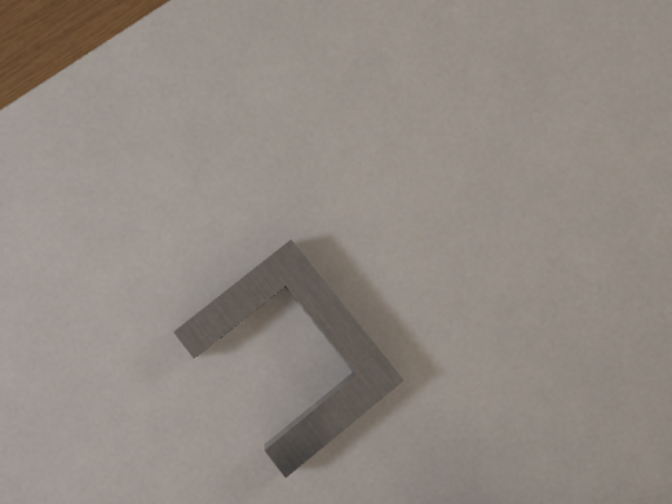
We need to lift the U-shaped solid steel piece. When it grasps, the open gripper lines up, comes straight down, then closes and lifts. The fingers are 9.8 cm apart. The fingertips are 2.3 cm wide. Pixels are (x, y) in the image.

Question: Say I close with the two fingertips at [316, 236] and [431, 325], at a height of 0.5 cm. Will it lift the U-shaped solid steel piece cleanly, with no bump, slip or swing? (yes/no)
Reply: no
